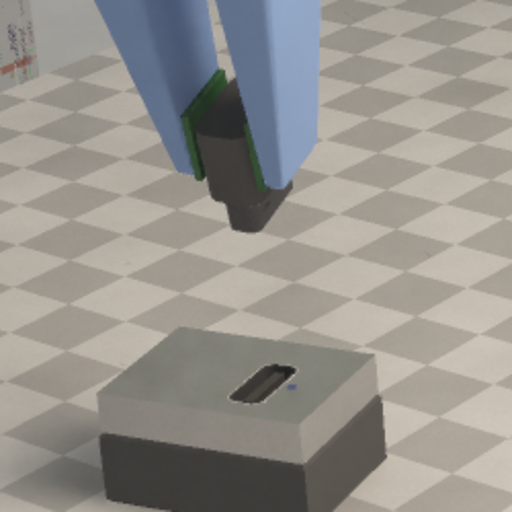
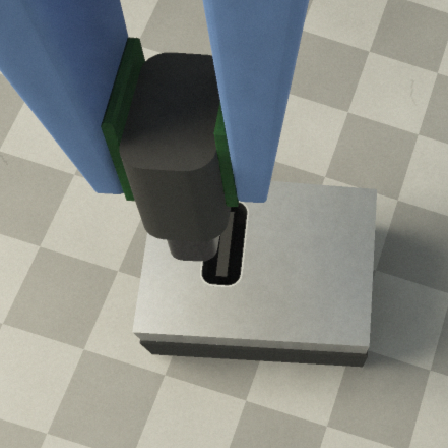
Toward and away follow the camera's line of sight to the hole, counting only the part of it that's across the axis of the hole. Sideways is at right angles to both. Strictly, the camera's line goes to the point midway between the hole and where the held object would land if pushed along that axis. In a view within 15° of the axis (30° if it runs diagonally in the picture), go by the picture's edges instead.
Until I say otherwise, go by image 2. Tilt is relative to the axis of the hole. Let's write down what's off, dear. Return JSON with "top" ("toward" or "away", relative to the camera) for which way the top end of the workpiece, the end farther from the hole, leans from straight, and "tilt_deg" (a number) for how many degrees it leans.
{"top": "away", "tilt_deg": 15}
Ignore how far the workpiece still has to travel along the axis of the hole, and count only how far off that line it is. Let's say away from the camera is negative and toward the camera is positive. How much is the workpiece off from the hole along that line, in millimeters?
+6.7 mm
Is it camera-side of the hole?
Yes.
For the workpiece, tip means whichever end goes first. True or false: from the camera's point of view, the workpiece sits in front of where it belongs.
True
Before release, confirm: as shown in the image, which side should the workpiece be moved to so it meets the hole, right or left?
Right
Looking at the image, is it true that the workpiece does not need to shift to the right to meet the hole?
No
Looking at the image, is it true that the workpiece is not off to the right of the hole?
Yes
